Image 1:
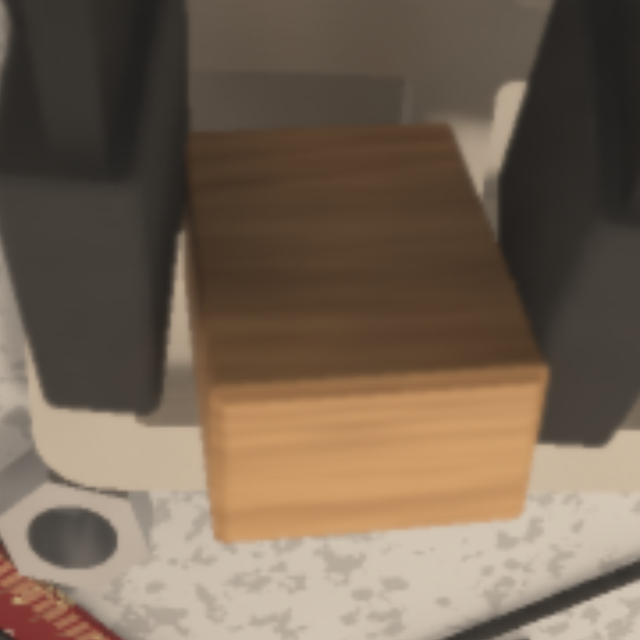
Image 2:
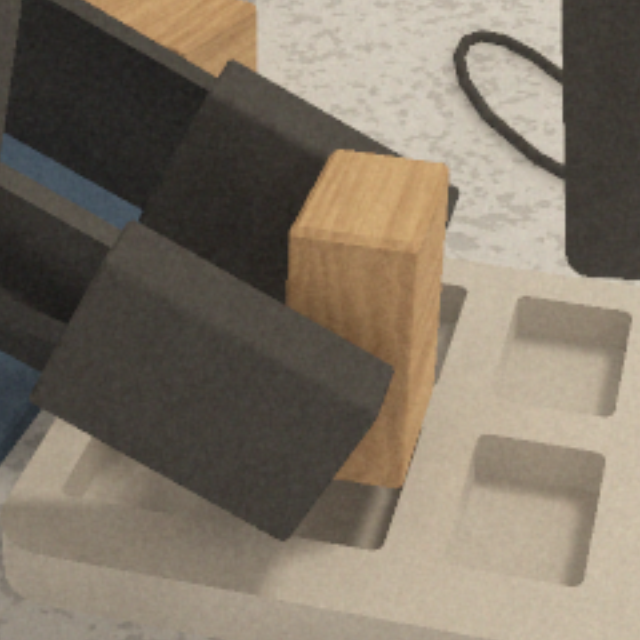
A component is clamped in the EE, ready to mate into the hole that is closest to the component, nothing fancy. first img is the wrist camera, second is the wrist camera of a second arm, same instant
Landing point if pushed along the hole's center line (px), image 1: (312, 172)
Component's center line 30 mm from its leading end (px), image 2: (371, 230)

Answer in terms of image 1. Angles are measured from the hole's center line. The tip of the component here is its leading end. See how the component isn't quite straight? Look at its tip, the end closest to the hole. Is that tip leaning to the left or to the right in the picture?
Left
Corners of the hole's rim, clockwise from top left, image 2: (300, 402), (424, 423), (381, 552), (246, 528)

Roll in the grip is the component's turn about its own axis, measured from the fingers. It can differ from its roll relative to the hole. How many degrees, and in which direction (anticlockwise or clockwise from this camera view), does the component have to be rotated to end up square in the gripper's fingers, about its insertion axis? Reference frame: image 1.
2°, clockwise
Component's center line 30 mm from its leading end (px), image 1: (366, 418)
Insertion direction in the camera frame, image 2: [-0.03, 0.88, 0.47]
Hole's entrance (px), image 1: (267, 155)

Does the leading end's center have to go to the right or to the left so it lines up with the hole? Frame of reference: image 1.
Left
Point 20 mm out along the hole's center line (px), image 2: (341, 350)
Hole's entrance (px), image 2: (338, 473)
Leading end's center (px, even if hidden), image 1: (313, 196)
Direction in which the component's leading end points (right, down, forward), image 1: [-0.19, -0.60, 0.77]

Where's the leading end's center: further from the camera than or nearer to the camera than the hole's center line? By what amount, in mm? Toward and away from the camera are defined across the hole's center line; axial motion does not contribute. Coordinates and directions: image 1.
Further, 2.1 mm

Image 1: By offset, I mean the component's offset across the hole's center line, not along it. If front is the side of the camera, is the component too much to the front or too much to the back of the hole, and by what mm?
Too much to the back, 2.1 mm.
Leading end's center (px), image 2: (359, 431)
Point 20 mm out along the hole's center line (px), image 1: (271, 285)

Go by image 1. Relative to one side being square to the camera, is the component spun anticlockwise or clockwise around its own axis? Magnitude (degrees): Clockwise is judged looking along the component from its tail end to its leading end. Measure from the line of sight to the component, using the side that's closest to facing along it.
Clockwise, 13°
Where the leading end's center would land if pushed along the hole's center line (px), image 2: (359, 455)

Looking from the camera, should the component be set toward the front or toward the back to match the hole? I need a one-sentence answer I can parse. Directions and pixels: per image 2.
It should be set toward the front.

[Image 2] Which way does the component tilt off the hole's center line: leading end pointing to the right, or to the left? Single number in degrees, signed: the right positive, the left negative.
-2

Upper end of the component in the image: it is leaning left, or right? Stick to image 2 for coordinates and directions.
right

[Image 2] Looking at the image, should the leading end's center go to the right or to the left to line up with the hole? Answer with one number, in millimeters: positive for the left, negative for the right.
2.6

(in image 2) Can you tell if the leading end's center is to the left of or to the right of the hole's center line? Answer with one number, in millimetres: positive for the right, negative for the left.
2.6
